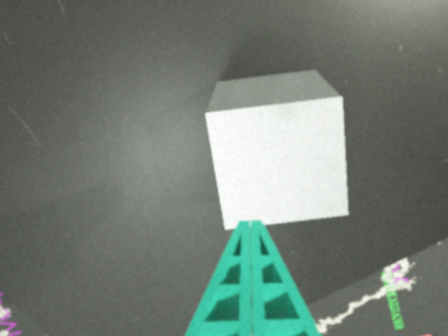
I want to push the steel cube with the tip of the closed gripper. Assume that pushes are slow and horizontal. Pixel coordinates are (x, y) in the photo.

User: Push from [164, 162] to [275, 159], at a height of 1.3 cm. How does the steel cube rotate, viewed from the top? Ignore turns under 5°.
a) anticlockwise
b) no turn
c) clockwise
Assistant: a

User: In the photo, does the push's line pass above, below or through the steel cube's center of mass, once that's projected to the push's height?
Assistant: Below it

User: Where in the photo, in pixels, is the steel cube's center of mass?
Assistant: [275, 140]
